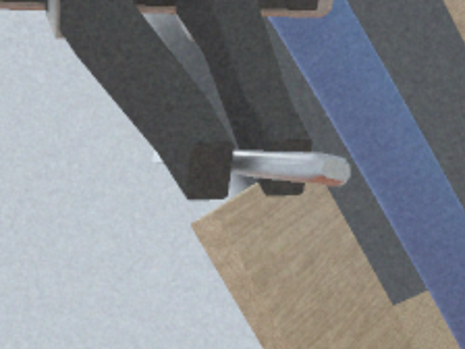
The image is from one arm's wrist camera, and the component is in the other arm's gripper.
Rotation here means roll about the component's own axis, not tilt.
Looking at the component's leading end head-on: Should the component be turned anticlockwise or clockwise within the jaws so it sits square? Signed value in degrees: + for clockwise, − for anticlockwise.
-13
